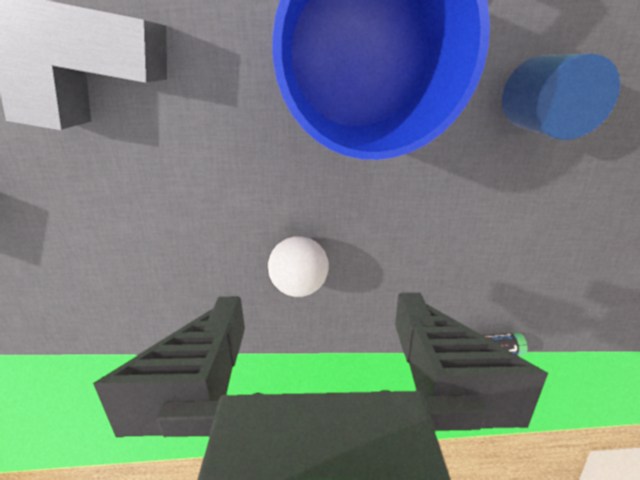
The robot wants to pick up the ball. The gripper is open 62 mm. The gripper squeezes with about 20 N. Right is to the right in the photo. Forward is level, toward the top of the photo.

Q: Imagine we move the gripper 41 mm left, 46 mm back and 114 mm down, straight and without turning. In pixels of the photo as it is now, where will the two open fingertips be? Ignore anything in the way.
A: (221, 267) and (304, 265)

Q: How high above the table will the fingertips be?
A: 8 mm

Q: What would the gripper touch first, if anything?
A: The ball
